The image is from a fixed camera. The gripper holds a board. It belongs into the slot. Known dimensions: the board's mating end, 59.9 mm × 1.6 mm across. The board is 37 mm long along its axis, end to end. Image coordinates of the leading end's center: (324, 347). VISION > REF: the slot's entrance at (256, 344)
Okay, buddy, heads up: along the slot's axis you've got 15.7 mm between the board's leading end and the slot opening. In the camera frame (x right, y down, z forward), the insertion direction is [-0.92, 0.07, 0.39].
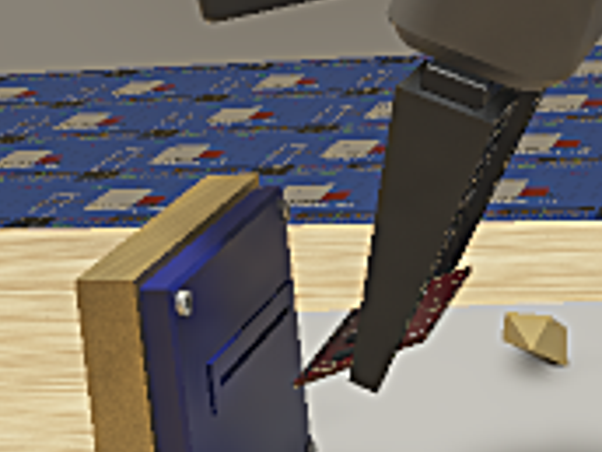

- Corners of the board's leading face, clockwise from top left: (349, 310), (352, 316), (296, 387), (293, 381)
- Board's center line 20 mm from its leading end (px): (391, 322)
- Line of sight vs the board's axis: 68.9°
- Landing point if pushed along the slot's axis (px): (267, 346)
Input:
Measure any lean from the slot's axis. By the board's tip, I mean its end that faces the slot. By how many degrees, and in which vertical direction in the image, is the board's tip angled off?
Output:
18.8° down
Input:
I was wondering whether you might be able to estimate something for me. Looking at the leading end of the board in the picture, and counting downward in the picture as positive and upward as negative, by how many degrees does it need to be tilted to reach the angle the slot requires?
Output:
-18.8°
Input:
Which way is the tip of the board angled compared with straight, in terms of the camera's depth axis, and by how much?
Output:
Away from the camera, 6.0°
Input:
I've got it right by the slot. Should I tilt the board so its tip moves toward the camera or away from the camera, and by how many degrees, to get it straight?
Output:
Tip toward the camera, 6.0°
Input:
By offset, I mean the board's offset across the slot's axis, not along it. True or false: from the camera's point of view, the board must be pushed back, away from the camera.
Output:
False
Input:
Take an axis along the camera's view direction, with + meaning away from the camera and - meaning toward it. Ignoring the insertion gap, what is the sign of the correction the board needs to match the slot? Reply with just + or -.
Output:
-
